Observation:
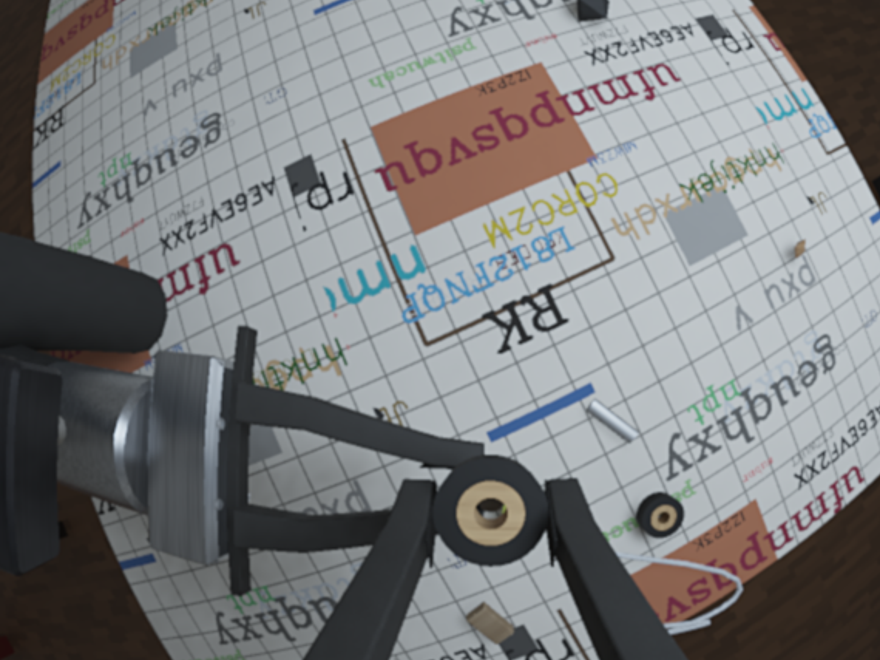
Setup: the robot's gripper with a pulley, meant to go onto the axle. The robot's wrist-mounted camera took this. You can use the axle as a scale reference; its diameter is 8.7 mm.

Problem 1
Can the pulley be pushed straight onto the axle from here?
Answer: Yes. It's lined up and straight, so slide it straight on.
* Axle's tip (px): (490, 499)
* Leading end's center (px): (490, 504)
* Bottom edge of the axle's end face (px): (490, 512)
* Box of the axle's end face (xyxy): [477, 487, 503, 512]
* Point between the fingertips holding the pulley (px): (490, 494)
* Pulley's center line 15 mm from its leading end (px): (490, 513)
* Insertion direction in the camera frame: [-0.04, 0.31, 0.95]
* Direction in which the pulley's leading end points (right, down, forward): [-0.04, 0.30, 0.95]
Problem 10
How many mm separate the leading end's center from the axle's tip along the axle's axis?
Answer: Unclear when looking along the axis: roughly 0 to 17 mm. A look from the side would settle it.
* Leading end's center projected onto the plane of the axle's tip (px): (490, 498)
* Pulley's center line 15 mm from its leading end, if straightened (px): (491, 513)
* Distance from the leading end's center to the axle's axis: 0.4 mm
